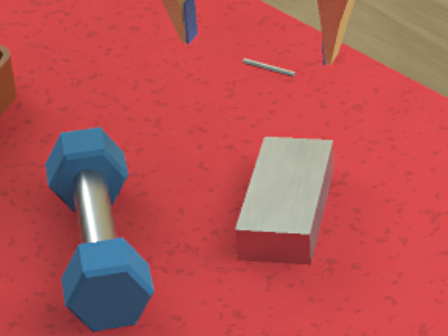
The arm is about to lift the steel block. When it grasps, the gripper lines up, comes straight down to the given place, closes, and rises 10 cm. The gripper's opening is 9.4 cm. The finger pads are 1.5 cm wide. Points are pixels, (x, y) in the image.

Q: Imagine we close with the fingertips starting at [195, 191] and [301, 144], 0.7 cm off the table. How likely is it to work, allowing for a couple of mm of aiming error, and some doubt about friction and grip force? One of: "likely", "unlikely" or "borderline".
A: unlikely
